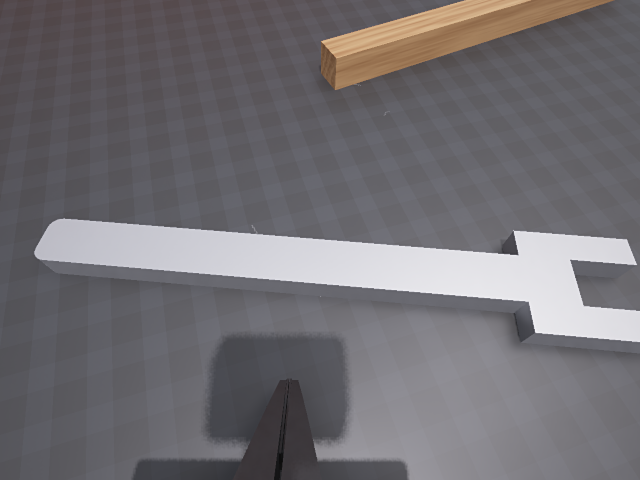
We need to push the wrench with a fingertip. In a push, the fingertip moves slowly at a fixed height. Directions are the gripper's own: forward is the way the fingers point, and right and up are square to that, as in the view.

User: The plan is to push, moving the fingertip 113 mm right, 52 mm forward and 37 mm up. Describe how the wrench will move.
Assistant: It slides, and turns counterclockwise by about 15° (seen from above).

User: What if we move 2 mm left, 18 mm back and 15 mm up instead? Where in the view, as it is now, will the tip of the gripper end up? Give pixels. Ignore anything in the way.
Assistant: (277, 389)

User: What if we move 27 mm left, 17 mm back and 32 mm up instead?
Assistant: (188, 341)

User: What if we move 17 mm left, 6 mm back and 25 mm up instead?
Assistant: (231, 337)
